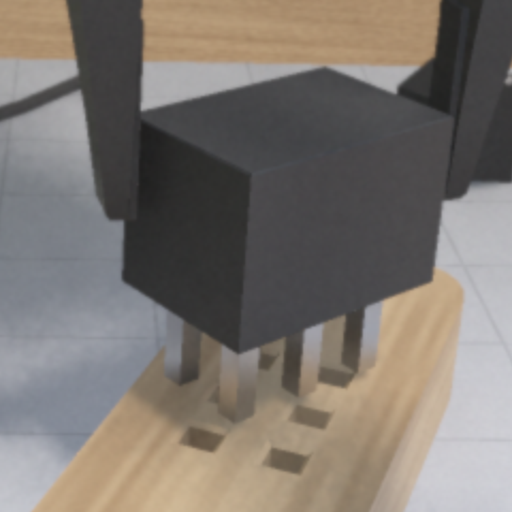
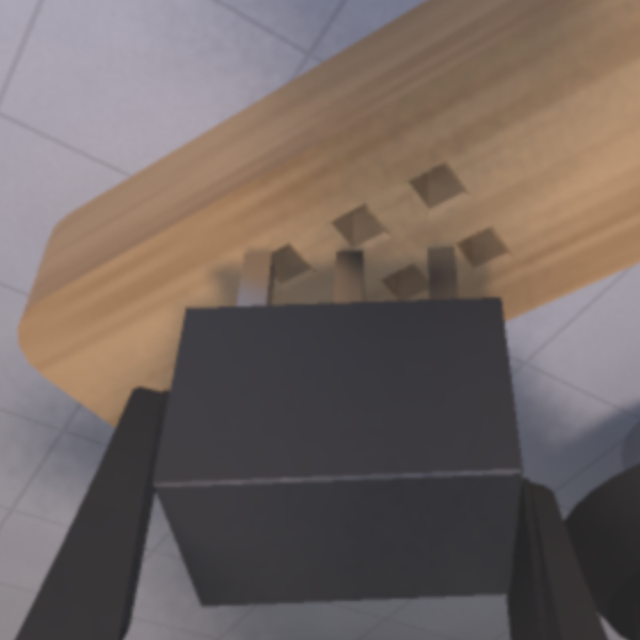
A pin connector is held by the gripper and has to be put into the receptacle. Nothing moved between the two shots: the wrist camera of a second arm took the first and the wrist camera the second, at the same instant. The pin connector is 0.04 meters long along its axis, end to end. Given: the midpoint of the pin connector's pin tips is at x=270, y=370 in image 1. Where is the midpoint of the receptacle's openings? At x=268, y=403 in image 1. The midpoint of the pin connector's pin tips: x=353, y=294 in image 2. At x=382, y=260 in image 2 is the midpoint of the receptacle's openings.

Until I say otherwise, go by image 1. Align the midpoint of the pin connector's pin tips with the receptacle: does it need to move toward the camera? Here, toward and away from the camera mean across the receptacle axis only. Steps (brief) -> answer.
Image 1: leading end at x=270, y=370, receptacle at x=268, y=403
Image 2: leading end at x=353, y=294, receptacle at x=382, y=260
Let g be the gap along the axis, d the offset away from image 1's camera, and s the offset to the right in image 1
s ≈ -0.1 mm
In image 1 it looks 4.7 mm out along the axis: 0.85 g + 0.53 d = 4.7
In image 2 it looks -4.0 mm across the axis (right is positive): -0.67 d - 0.74 s = -4.0
Solving: g = 1.7 mm, d = 6.1 mm
Final answer: yes

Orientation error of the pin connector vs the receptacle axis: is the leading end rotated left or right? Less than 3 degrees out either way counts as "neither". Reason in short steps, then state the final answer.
Leading end at x=270, y=370
30 mm back along its center line: x=286, y=183
If it were straight, that would be at x=285, y=183
The difference has a component of 0.5 px right
At about 7.28 px/mm, that's 0.5 / 7.28 = 0.1 mm
Its back end leans asin(0.1 / 30) = 0° that way
Final answer: neither

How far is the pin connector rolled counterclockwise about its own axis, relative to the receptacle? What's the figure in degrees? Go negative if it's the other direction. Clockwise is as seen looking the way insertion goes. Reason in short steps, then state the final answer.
Across its leading end, its midline runs from x=198, y=399 to x=338, y=344
Matched to the receptacle, that would run from x=240, y=417 to x=297, y=329
So it's rolled about 30° clockwise
Final answer: -30

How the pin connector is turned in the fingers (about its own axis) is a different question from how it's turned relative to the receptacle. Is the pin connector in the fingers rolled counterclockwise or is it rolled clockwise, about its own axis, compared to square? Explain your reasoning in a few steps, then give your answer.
Across its leading end, its midline runs from x=198, y=399 to x=338, y=344
Square in the fingers, that would run from x=179, y=378 to x=359, y=363
So it's rolled about 25° counterclockwise
Final answer: counterclockwise
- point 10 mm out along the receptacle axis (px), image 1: x=273, y=342
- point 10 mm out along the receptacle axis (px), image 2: x=383, y=311
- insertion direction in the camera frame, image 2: [-0.04, -0.75, 0.66]
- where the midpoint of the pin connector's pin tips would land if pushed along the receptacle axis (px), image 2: x=354, y=285
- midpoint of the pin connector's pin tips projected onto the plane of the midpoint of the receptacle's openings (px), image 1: x=269, y=381

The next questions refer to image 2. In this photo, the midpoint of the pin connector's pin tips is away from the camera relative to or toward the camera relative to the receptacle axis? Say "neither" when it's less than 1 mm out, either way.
away

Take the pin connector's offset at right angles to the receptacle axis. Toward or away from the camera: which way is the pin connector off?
Away from the camera
